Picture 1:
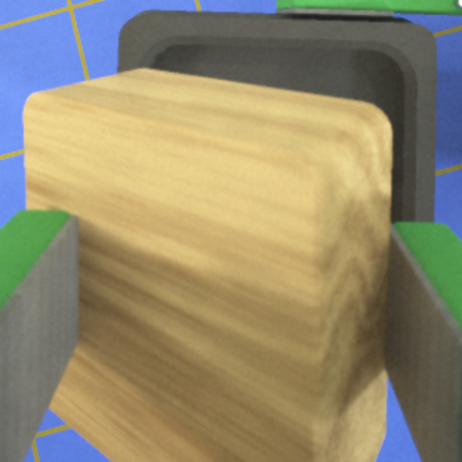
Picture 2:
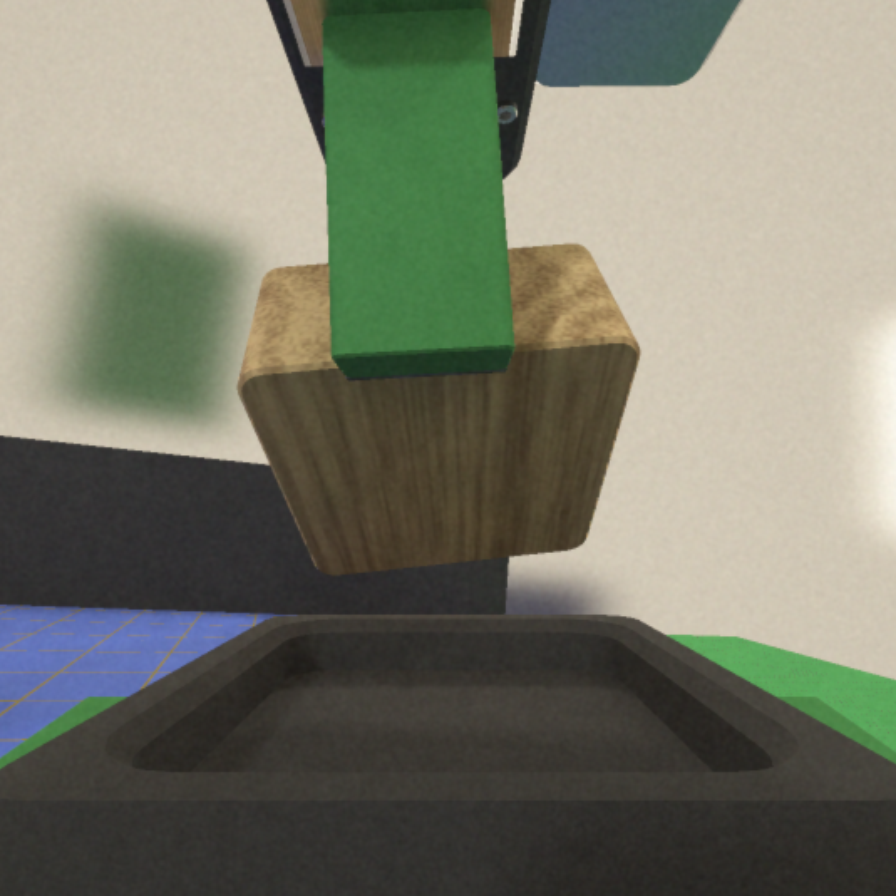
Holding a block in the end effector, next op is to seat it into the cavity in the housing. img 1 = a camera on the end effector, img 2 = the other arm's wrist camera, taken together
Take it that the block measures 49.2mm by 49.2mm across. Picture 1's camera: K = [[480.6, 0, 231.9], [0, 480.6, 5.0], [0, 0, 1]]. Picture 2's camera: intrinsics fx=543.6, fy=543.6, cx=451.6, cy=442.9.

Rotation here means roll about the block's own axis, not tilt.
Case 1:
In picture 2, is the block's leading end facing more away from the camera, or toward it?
toward
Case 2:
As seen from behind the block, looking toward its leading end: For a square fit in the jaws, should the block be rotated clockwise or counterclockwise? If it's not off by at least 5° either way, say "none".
none
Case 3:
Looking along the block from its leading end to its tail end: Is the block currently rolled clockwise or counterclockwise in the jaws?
clockwise
